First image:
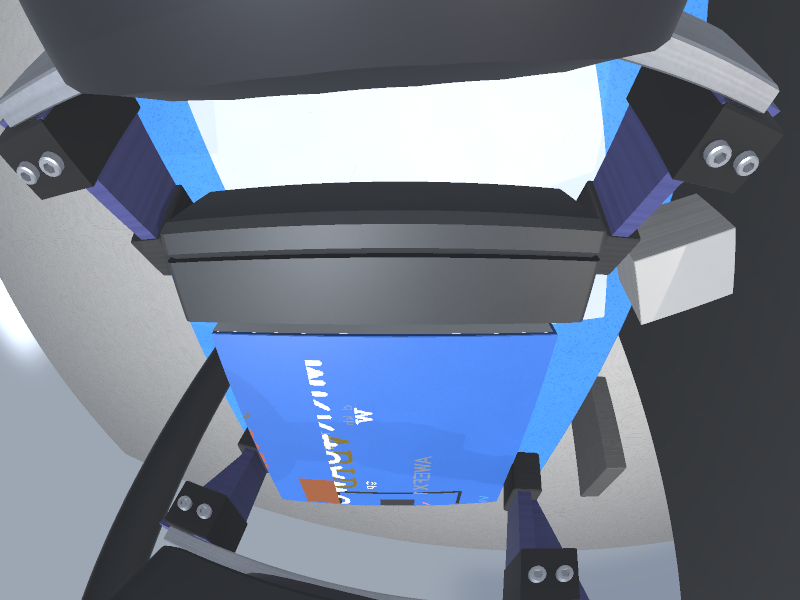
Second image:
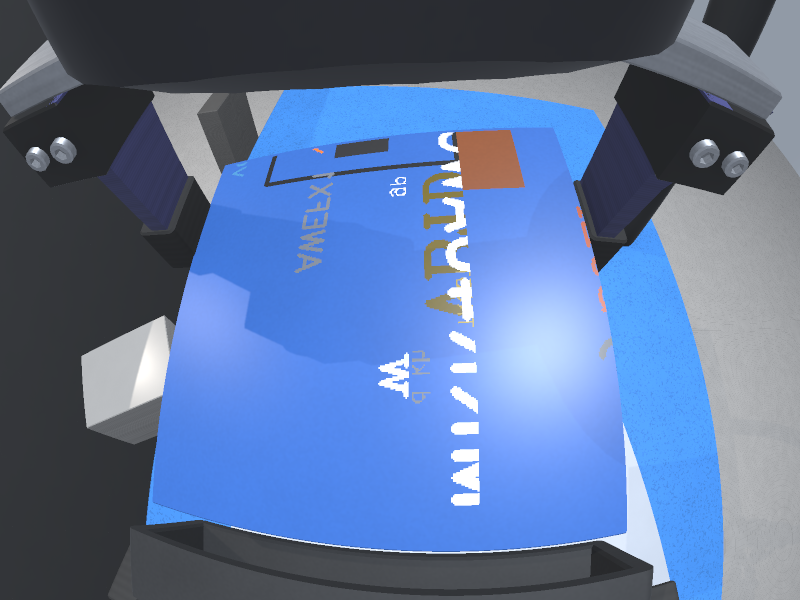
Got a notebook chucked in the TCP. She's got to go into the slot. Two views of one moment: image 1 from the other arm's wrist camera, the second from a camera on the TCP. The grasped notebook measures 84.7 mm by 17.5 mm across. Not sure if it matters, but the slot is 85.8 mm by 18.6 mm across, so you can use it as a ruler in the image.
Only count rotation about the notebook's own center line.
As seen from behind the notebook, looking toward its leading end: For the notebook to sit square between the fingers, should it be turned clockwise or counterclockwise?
Counterclockwise
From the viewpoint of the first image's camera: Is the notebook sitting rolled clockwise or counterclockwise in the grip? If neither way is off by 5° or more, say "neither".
Counterclockwise
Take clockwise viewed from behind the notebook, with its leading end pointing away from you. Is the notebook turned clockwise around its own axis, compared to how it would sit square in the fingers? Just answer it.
Yes
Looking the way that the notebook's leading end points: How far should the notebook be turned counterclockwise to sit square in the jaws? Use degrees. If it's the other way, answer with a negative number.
10
